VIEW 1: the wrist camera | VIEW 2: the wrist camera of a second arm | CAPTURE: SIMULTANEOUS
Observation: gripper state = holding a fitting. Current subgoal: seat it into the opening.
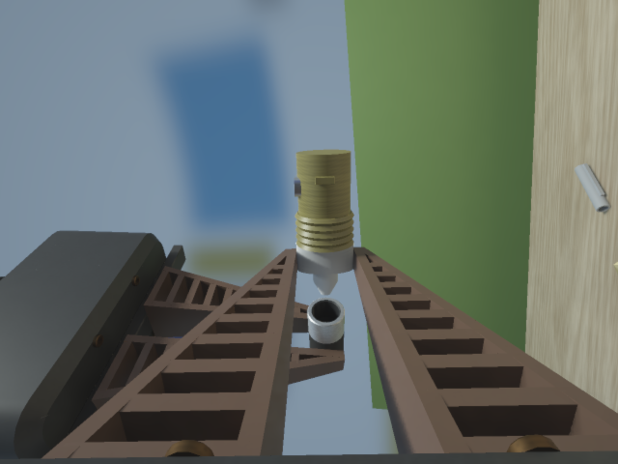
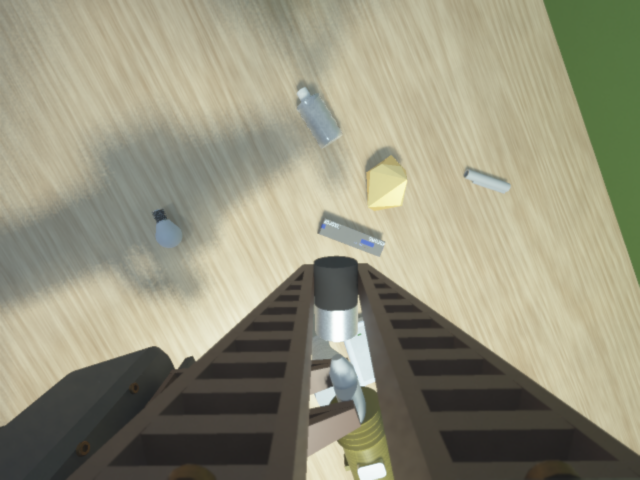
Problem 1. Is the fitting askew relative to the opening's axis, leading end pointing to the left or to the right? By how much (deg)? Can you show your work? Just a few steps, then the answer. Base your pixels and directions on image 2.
Leading end at (337, 357)
50 mm back along its center line: (370, 456)
If it were straight, that would be at (338, 461)
The difference has a component of 32.3 px to the right
At about 2.33 px/mm, that's 32.3 / 2.33 = 13.9 mm
Its tail end leans asin(13.9 / 50) = 16° that way, so its leading end points to the left
Answer: left, 16°
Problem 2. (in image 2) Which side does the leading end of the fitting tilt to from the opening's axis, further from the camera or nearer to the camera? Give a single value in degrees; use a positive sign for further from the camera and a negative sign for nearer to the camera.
-1
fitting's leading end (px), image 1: (325, 292)
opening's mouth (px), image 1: (326, 310)
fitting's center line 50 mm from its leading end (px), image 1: (323, 174)
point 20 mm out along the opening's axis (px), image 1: (325, 277)
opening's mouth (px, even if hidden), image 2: (336, 331)
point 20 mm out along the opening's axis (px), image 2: (337, 376)
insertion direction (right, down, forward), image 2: [-0.02, -0.98, -0.21]
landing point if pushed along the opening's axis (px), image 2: (336, 331)
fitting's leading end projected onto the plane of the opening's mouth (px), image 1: (325, 310)
